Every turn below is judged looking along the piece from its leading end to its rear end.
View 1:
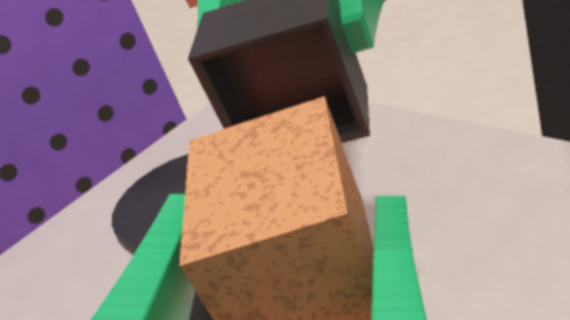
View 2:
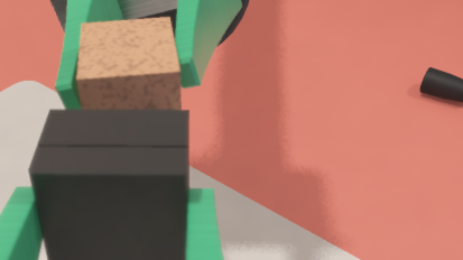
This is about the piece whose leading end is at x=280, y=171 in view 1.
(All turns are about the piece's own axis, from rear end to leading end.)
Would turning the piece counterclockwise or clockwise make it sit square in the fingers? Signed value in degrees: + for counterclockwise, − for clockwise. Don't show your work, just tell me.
+15
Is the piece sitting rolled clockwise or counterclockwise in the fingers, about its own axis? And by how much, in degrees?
15 deg clockwise
